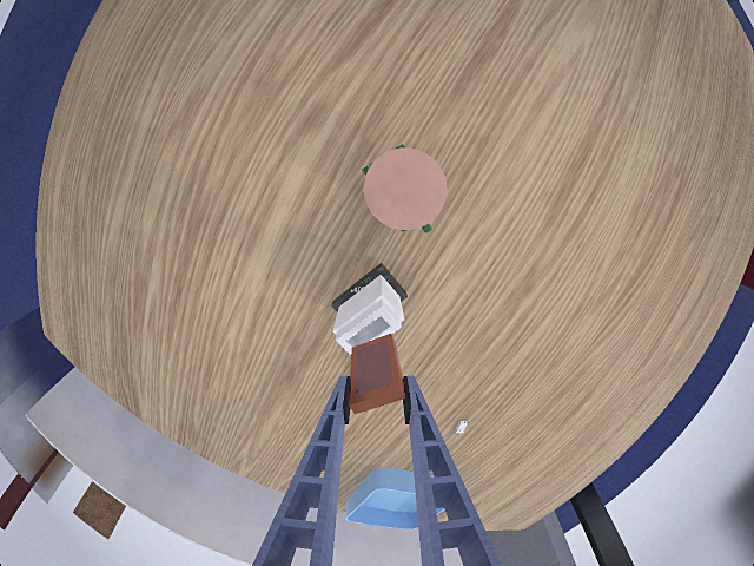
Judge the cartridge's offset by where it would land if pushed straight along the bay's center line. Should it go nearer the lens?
Yes
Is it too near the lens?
No
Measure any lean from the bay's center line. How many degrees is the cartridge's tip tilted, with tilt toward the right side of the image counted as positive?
-2°
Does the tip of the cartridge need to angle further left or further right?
Further right
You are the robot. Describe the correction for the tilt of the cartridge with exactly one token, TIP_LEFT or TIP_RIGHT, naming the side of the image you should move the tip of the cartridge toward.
TIP_RIGHT
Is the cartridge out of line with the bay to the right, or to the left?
right
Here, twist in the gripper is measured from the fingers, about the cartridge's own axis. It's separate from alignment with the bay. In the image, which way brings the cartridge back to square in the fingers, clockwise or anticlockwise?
clockwise
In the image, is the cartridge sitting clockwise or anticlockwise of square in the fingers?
anticlockwise
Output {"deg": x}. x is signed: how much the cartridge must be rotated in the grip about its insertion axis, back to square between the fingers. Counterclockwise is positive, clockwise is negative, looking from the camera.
{"deg": -22}
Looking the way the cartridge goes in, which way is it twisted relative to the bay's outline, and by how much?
Clockwise, 17°
